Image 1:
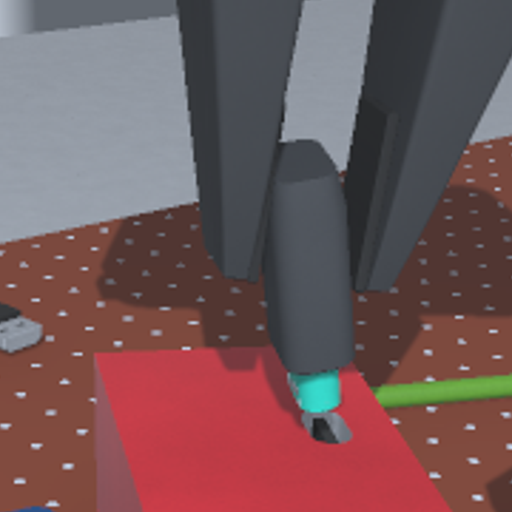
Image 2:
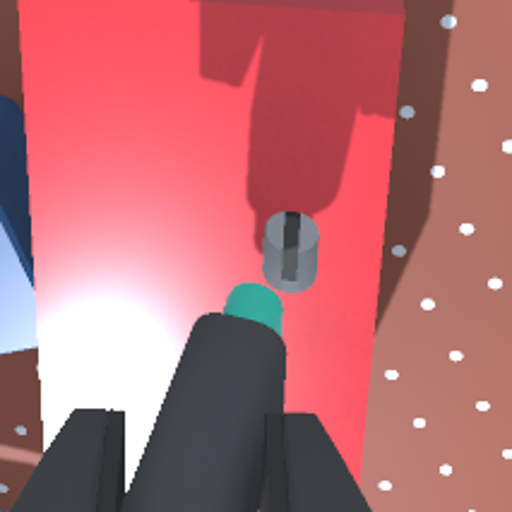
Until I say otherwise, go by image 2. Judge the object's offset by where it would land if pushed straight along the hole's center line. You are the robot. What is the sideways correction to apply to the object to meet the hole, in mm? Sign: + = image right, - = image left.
+4.1 mm
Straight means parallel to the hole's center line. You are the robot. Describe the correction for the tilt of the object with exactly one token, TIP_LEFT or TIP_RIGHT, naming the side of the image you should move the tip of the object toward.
TIP_LEFT
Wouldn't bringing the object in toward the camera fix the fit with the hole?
Yes
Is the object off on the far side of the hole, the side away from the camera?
Yes
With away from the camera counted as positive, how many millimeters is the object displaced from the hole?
5.2 mm
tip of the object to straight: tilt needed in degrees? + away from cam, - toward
+4°
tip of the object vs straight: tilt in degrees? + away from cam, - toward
-4°
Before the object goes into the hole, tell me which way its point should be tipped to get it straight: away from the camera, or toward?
Away
